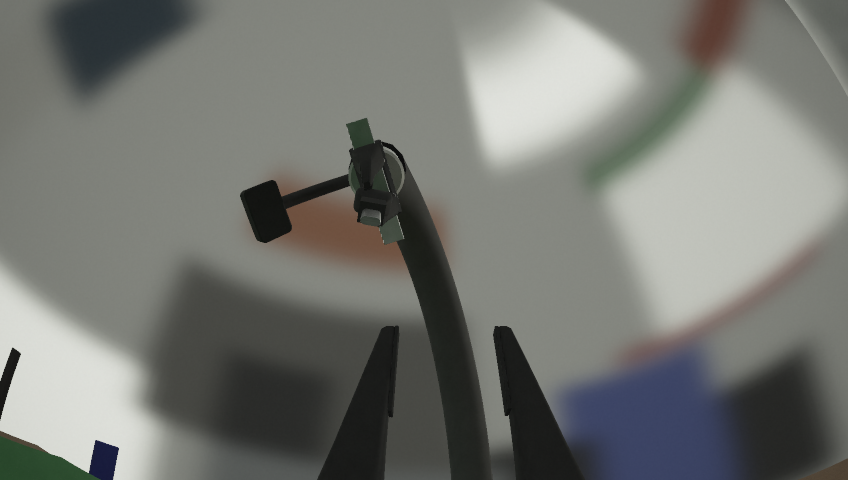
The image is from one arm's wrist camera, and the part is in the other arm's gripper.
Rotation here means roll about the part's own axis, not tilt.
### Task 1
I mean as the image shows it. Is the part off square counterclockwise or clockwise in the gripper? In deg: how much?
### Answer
clockwise, 28 deg
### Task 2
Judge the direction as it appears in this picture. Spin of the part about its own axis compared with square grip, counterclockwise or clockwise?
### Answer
clockwise
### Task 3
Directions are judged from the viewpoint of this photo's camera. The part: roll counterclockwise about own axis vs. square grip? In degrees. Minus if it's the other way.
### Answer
-28
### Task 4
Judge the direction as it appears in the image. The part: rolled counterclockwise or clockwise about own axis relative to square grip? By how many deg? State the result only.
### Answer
clockwise, 28 deg
